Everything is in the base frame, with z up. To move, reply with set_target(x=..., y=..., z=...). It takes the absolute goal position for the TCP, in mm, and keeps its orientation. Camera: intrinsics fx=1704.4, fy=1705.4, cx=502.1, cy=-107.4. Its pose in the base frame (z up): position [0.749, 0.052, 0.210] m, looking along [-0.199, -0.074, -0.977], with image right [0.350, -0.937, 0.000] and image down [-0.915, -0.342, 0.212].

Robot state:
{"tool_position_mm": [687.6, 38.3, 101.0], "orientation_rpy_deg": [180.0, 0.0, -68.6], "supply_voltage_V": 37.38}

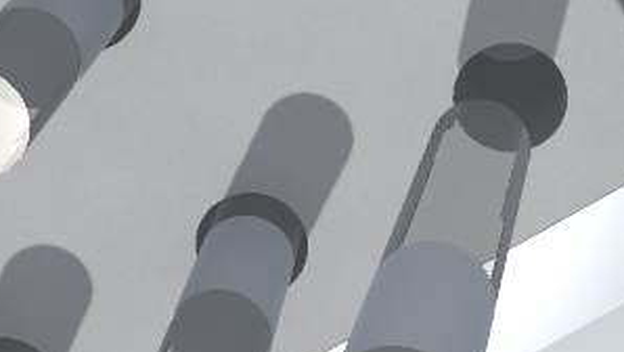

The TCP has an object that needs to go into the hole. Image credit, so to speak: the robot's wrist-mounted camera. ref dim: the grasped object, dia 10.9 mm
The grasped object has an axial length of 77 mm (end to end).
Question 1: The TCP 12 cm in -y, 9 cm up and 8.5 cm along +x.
set_target(x=772.6, y=-81.7, z=191.0)
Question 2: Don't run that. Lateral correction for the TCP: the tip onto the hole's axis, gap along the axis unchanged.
set_target(x=688.9, y=35.4, z=101.0)
